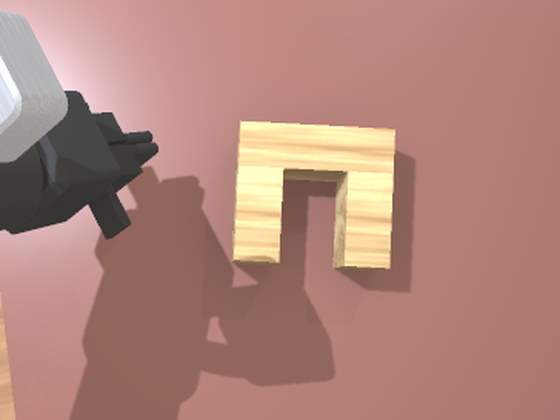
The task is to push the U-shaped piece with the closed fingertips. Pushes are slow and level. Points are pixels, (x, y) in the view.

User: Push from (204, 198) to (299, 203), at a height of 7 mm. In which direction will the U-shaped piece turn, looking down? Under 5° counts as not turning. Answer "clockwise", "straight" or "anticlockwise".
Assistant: anticlockwise
